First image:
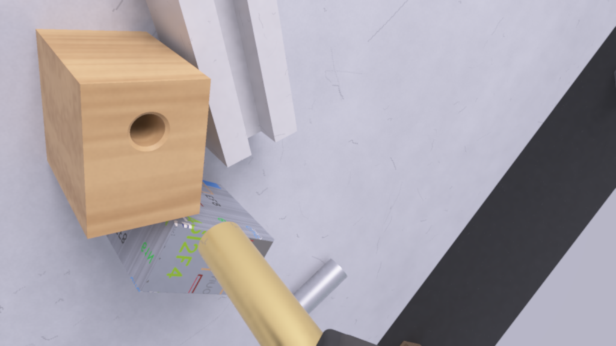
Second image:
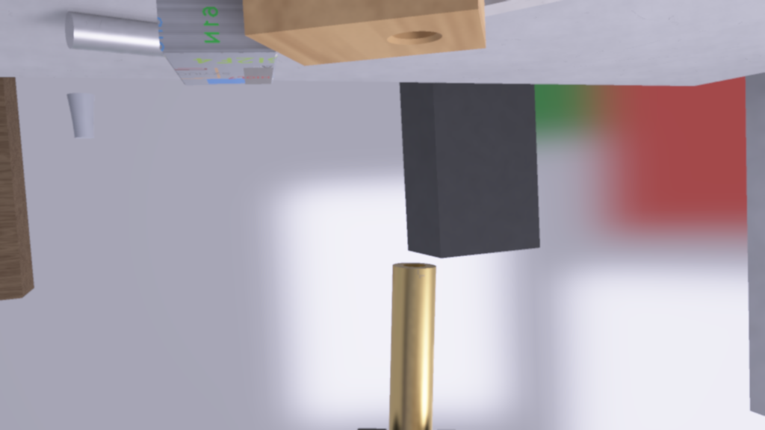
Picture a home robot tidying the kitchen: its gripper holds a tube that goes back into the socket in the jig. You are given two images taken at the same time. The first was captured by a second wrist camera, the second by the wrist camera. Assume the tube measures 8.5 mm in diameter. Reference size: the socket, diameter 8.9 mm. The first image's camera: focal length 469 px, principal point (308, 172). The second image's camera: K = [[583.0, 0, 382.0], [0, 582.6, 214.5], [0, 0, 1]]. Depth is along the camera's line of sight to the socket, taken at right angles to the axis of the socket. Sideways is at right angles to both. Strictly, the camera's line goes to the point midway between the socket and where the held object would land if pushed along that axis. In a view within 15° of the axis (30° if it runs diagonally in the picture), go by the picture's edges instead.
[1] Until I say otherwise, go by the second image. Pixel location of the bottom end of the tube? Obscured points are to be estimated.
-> (414, 265)
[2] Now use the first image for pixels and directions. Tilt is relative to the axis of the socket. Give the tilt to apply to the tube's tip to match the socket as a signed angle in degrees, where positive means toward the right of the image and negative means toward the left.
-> -3°
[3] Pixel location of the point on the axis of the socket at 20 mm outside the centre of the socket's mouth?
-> (183, 169)
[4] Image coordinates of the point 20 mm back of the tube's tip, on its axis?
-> (278, 320)
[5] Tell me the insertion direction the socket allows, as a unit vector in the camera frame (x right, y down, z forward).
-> [-0.59, -0.47, 0.65]
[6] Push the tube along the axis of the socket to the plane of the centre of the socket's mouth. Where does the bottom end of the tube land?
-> (135, 139)
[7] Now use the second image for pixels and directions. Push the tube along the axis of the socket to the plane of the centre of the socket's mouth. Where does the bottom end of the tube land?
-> (403, 35)
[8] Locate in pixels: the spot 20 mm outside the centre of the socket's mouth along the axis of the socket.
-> (419, 142)
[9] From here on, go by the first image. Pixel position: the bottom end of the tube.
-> (220, 240)
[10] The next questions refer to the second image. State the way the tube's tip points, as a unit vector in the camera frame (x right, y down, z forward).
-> [0.02, -1.00, -0.06]
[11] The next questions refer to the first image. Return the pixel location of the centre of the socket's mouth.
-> (149, 131)
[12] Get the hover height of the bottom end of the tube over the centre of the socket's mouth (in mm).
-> 43.6 mm
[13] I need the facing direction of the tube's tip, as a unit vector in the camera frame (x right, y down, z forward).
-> [-0.57, -0.53, 0.63]
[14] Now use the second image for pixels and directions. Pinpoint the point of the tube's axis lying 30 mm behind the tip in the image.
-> (410, 417)
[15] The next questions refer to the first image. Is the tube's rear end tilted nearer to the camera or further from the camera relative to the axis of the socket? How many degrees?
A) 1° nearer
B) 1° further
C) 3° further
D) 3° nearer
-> C
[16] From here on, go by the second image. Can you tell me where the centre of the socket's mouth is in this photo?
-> (414, 38)
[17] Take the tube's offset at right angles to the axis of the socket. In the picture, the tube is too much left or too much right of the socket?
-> Too much left
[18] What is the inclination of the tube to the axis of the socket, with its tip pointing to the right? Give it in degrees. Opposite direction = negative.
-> 4
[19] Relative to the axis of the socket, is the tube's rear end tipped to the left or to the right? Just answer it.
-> left
